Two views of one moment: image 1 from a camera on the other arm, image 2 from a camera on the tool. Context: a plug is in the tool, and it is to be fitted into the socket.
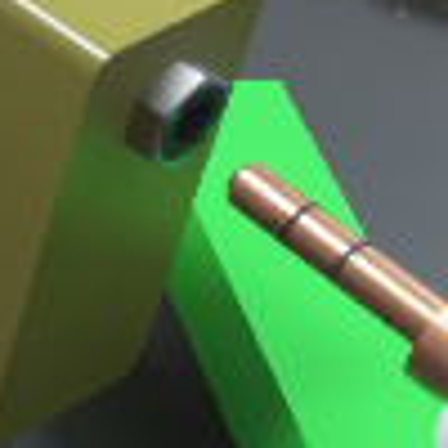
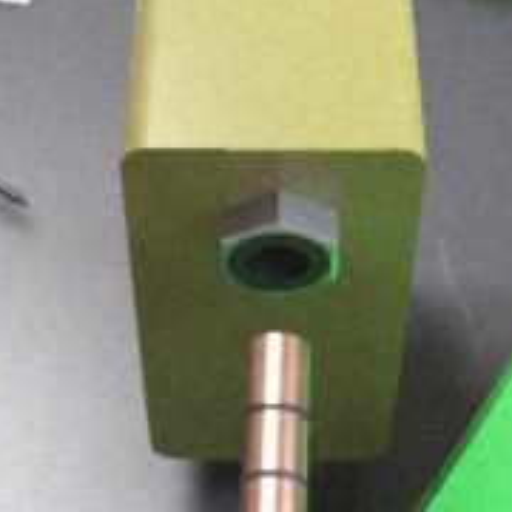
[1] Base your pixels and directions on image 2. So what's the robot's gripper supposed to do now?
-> Swing the plug's tail end 2.2° to the near side, pivoting on its tip. Move the plug 0.003 m to the near side. Then slide it straight in.
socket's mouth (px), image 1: (191, 123)
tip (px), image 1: (238, 178)
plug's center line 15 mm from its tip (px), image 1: (338, 254)
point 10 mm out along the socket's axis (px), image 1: (258, 168)
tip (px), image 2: (279, 340)
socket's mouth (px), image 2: (278, 263)
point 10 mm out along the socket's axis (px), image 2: (278, 341)
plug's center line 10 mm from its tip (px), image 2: (275, 424)
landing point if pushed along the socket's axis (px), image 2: (279, 278)
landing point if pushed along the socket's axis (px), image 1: (186, 142)
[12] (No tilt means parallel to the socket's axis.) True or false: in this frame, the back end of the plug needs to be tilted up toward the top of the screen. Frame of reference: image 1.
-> True
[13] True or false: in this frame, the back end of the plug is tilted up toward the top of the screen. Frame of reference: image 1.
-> False
